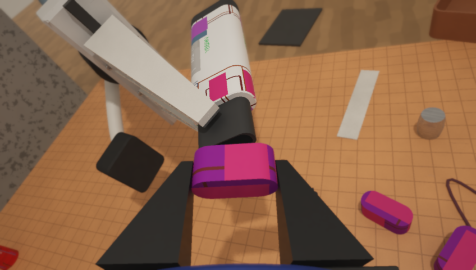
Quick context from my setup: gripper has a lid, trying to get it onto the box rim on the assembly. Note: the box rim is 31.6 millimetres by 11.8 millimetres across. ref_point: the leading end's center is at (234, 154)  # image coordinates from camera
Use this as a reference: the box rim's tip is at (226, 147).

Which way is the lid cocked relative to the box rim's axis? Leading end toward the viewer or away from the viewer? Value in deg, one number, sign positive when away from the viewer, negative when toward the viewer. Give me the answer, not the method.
-0.9
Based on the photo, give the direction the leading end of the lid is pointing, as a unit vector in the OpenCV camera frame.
[-0.02, -0.80, 0.59]
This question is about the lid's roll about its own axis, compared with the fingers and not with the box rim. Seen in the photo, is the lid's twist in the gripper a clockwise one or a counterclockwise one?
It's a counterclockwise twist.
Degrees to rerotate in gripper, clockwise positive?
+4.7°
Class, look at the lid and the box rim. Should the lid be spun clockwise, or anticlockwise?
anticlockwise
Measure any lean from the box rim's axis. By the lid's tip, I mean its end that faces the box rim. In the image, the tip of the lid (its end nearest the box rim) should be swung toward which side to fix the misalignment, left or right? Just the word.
left
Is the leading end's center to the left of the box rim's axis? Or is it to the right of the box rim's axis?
Right
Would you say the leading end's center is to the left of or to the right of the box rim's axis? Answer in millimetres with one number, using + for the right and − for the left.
3.2
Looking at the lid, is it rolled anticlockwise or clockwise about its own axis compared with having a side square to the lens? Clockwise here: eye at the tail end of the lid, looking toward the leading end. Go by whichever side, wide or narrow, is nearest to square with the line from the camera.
Anticlockwise
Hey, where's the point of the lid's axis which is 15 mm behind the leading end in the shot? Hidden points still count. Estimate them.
(234, 183)
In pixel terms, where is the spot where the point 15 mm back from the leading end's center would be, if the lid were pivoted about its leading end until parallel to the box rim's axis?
(237, 182)
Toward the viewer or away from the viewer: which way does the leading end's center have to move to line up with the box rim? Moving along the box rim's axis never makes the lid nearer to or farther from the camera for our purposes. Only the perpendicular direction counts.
Away
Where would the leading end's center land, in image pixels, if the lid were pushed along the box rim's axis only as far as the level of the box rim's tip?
(232, 141)
